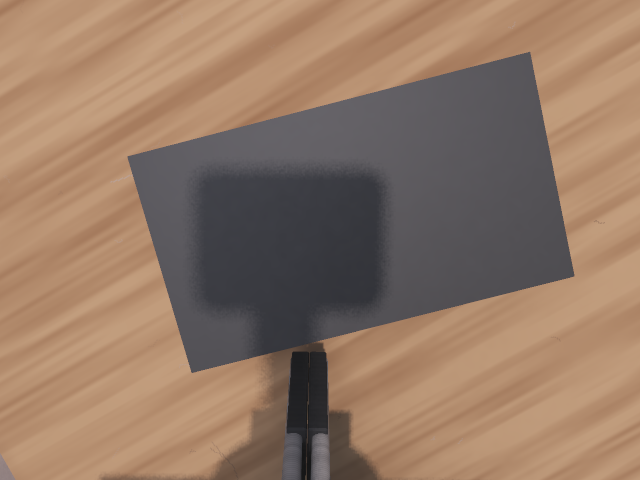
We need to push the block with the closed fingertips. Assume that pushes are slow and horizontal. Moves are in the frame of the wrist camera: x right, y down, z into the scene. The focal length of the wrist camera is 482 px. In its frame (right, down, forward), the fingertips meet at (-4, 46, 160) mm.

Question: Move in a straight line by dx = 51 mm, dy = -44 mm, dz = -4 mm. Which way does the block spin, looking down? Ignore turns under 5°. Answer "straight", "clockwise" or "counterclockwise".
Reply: counterclockwise

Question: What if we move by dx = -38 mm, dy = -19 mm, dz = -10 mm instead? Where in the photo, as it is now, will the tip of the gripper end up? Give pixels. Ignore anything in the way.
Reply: (186, 328)

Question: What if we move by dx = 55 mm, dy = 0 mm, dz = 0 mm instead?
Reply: (475, 378)

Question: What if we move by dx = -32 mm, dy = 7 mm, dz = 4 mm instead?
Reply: (214, 396)

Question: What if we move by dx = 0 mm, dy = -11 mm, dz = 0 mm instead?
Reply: (308, 345)

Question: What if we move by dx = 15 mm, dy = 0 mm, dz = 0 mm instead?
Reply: (354, 378)
